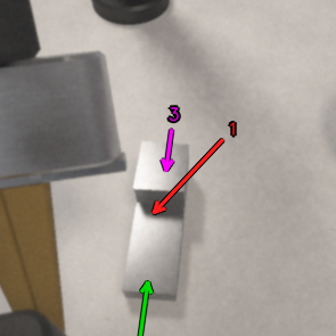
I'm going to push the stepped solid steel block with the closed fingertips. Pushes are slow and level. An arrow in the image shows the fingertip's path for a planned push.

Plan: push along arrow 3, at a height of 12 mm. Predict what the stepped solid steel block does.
It slides along with almost no turn.
